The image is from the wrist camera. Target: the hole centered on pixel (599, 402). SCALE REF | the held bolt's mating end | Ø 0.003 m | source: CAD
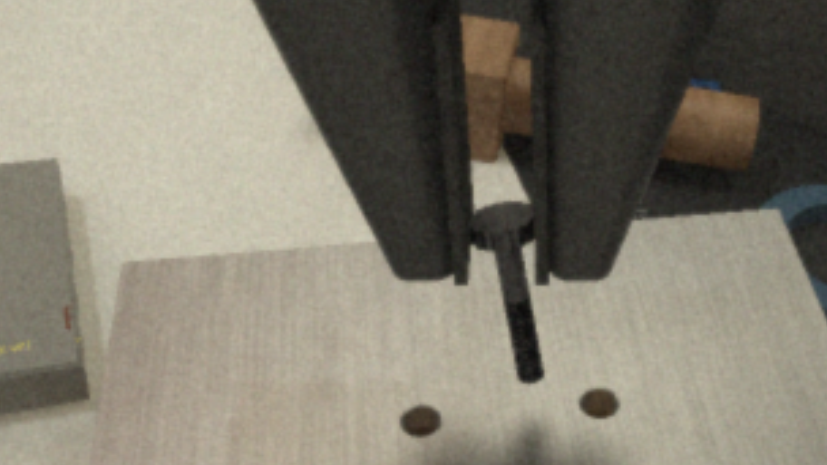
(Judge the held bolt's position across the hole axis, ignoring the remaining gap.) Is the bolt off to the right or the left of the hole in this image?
The left
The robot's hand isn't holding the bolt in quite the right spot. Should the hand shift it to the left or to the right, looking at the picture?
It should shift it to the right.
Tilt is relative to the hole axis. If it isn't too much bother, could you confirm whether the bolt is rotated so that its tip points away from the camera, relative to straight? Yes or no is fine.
No
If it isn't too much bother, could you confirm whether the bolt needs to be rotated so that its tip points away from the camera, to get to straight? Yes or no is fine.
Yes
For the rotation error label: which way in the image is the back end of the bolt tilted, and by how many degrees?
Left, 10°
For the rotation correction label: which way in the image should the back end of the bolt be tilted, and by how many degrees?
Right, 10°
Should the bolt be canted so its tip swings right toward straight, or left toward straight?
Left
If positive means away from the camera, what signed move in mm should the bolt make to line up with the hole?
+1.0 mm
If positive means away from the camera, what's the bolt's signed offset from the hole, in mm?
-1.0 mm
